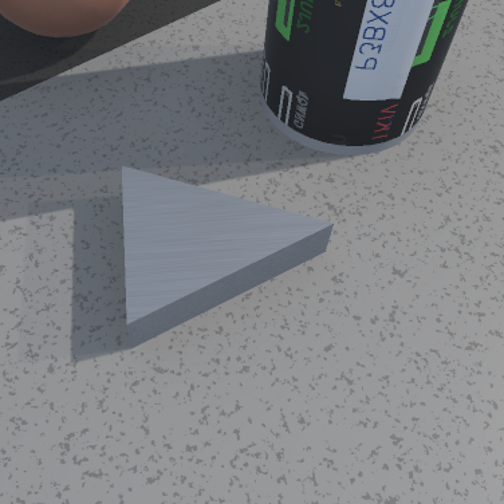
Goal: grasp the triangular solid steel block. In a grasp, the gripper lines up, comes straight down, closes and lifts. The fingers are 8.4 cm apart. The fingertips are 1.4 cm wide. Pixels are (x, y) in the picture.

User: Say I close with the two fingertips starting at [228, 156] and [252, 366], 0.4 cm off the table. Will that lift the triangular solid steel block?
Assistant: Yes.
